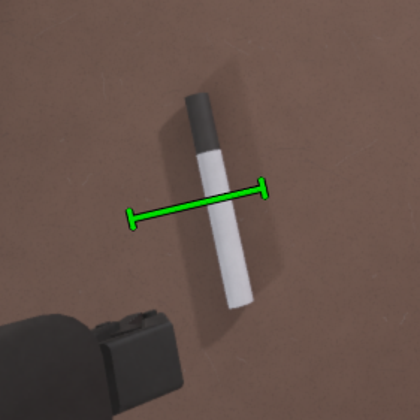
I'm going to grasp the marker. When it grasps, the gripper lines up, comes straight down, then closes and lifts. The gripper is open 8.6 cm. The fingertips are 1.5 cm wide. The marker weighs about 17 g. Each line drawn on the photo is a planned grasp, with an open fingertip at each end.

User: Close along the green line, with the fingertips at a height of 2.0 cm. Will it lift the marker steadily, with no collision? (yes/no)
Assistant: no
